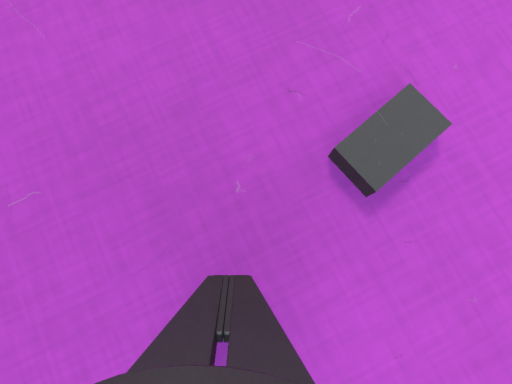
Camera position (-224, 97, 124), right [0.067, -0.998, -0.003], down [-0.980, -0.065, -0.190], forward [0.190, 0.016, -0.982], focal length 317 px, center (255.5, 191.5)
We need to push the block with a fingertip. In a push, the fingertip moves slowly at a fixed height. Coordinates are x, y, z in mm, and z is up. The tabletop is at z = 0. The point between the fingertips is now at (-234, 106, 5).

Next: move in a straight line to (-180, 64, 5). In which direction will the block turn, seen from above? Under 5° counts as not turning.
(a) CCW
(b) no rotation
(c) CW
c

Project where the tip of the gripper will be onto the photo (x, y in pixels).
(348, 144)

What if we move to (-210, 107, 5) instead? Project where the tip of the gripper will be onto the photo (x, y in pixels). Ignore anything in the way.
(231, 213)

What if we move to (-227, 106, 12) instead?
(228, 258)

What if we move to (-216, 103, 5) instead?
(240, 229)

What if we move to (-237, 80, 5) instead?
(299, 292)
